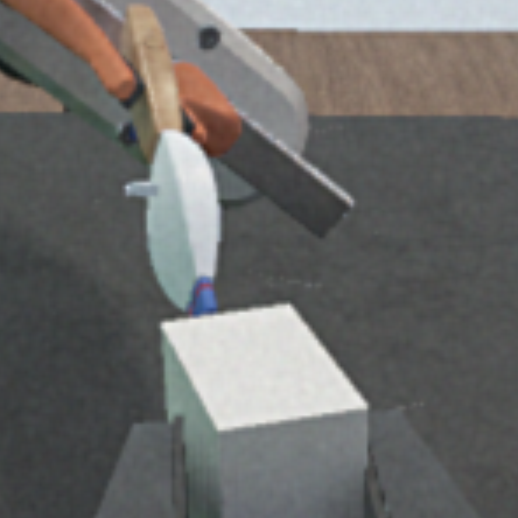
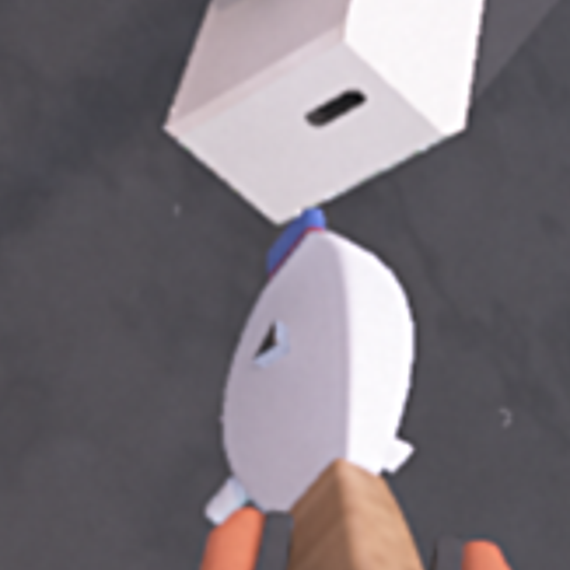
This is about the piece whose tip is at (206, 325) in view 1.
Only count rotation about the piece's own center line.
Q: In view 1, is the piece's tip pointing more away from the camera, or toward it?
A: toward
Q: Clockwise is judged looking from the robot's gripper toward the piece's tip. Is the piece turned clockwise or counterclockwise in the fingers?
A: clockwise
